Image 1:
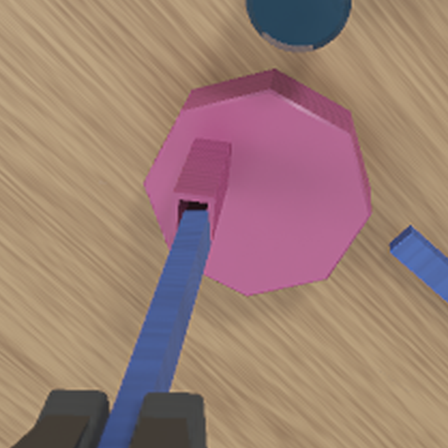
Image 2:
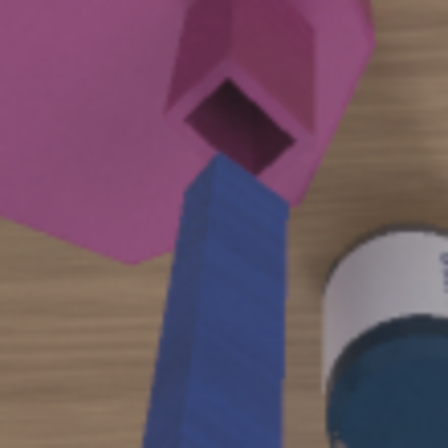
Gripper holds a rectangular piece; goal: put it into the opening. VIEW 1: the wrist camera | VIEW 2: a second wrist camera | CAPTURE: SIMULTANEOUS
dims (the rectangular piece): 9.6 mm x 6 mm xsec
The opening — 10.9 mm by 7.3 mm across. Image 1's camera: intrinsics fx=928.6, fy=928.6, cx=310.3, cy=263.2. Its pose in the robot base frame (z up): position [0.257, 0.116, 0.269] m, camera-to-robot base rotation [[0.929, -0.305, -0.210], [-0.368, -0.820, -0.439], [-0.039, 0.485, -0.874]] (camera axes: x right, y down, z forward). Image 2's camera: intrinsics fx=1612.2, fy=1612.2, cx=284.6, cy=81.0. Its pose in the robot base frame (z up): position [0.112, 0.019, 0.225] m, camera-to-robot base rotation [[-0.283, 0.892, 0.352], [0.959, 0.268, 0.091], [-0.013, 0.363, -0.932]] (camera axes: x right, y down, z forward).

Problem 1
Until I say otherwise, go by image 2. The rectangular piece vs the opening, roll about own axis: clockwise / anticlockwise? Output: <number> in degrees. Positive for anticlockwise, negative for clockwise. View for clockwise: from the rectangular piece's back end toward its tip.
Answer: 7

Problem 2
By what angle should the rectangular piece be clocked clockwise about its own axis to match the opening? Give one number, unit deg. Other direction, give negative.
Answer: 7

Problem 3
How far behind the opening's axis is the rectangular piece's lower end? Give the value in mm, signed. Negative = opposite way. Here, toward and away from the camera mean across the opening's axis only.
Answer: 3.7

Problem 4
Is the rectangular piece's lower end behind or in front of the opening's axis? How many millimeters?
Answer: Behind, 3.7 mm

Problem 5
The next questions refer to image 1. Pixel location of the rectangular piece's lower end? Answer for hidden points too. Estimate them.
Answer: [197, 228]

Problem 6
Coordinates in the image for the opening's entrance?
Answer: [191, 220]

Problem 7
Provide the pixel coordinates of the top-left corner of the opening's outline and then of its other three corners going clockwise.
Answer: [178, 199], [207, 203], [204, 241], [176, 237]

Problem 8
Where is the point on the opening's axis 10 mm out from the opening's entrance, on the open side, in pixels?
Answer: [185, 238]

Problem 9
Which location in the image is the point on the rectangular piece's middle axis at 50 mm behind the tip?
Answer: [160, 342]

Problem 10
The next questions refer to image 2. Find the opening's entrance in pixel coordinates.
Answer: [239, 130]

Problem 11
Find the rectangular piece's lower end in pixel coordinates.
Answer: [236, 195]

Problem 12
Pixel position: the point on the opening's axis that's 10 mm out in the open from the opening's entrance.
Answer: [236, 167]

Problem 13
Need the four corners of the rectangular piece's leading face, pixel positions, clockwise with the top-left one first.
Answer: [218, 149], [288, 200], [254, 239], [184, 189]

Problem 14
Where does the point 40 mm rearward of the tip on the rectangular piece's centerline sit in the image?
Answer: [217, 395]

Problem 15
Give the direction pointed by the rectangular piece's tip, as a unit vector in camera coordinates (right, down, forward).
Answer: [0.01, -0.36, 0.93]

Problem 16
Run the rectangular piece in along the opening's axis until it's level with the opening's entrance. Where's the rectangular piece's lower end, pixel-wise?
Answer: [239, 161]

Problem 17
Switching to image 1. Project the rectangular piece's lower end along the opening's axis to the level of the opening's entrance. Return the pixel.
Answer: [203, 212]
